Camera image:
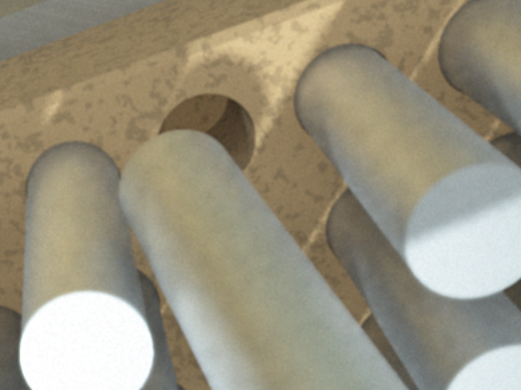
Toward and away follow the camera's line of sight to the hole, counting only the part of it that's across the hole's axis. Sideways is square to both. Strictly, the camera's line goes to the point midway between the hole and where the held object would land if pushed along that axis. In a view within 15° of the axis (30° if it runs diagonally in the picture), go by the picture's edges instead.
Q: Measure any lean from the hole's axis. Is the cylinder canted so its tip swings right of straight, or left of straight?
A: Left
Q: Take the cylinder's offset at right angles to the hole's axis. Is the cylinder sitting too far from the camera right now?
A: No
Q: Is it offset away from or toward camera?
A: Toward
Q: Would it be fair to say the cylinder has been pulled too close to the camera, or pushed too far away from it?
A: pulled
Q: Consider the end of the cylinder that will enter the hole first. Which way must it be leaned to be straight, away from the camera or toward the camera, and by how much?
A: Away from the camera, 8°
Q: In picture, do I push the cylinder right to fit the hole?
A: Yes
